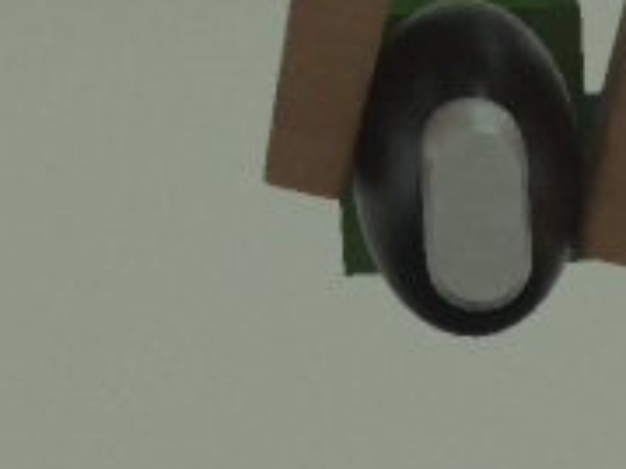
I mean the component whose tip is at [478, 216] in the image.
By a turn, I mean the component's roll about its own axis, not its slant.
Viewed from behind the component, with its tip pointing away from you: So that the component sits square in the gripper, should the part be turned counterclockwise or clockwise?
counterclockwise
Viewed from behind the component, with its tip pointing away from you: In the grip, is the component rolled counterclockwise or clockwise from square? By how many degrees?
clockwise, 17 degrees
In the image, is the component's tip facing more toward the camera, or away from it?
toward
